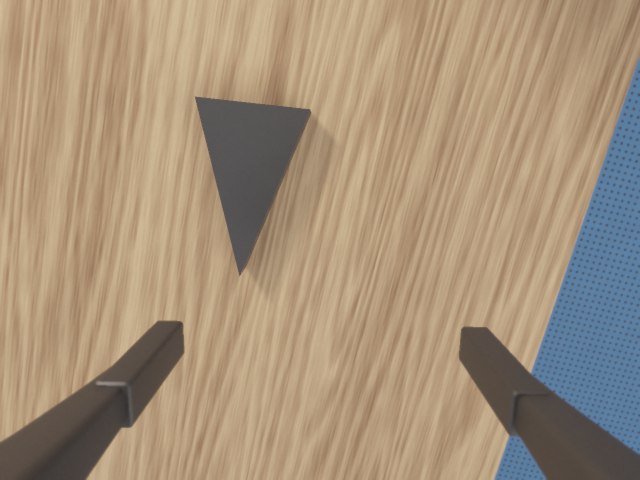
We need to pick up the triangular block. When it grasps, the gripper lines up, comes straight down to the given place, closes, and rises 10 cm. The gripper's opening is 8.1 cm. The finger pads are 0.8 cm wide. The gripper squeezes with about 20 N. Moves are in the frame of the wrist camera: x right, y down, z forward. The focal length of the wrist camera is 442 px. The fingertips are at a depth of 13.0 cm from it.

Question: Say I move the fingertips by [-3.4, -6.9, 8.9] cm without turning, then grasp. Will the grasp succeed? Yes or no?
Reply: Yes

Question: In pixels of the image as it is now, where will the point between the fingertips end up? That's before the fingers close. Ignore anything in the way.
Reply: [251, 159]

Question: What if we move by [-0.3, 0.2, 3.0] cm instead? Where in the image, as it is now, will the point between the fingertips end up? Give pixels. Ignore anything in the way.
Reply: [313, 327]

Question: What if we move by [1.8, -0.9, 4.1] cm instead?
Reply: [367, 294]

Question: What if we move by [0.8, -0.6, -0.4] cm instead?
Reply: [351, 321]

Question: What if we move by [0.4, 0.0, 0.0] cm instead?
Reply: [336, 340]
